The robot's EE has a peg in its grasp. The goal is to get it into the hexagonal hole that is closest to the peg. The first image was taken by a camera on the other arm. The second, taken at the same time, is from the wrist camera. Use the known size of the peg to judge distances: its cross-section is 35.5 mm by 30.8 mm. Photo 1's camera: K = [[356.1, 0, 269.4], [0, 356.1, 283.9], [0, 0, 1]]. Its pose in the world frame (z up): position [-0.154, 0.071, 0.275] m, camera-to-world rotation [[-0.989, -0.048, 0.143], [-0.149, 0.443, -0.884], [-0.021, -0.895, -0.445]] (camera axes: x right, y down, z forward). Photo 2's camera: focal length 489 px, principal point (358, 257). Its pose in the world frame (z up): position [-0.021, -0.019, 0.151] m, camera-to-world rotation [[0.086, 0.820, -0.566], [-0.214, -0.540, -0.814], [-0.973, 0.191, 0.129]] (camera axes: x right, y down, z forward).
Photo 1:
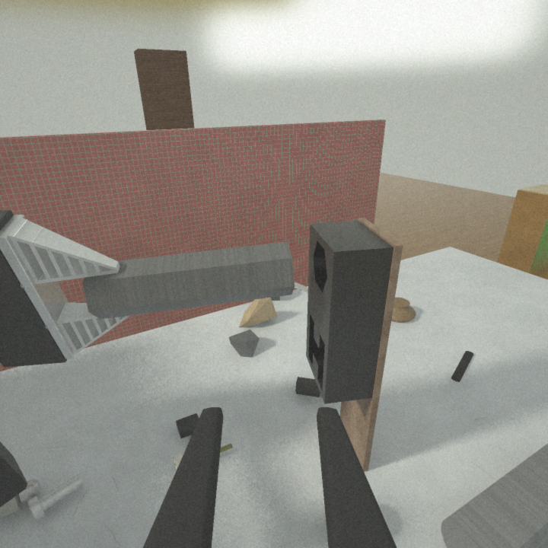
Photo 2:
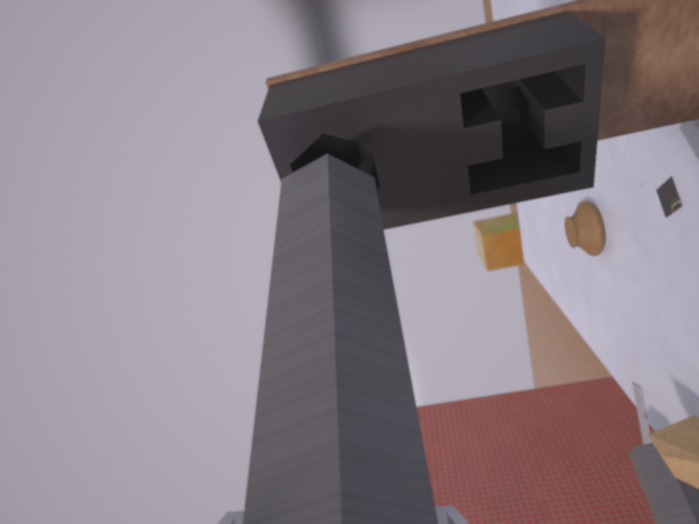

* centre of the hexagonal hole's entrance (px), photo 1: (319, 266)
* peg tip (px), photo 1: (289, 268)
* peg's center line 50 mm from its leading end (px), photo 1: (213, 277)
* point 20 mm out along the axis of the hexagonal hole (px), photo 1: (290, 268)
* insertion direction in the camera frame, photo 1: [0.99, -0.08, 0.12]
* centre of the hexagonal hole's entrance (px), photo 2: (336, 176)
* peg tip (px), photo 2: (328, 200)
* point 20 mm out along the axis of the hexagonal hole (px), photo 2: (335, 204)
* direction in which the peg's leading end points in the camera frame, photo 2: [-0.07, -0.62, 0.78]
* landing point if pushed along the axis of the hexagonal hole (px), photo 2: (330, 170)
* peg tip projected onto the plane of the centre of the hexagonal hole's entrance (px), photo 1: (320, 266)
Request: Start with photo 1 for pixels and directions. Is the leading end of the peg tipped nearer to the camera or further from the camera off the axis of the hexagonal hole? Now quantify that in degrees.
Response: nearer, 1°
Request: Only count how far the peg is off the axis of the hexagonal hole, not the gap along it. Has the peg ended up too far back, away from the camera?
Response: No
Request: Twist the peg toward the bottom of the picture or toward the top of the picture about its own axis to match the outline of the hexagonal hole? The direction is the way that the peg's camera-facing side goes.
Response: up
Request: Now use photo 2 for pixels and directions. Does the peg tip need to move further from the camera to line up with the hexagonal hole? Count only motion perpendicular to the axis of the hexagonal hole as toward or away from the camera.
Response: yes
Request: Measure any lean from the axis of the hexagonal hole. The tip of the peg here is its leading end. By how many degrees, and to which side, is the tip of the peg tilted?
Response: 3° to the left
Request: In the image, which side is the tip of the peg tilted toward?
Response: Left
